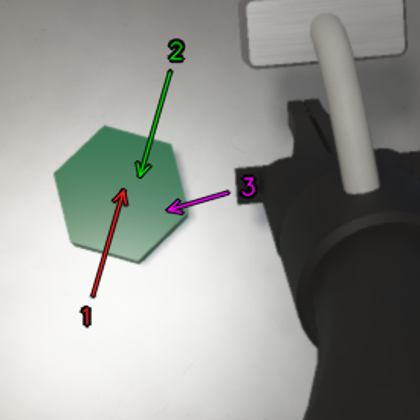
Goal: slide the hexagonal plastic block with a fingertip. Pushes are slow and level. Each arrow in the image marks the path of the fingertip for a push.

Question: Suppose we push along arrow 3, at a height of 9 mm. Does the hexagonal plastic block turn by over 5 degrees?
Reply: Yes
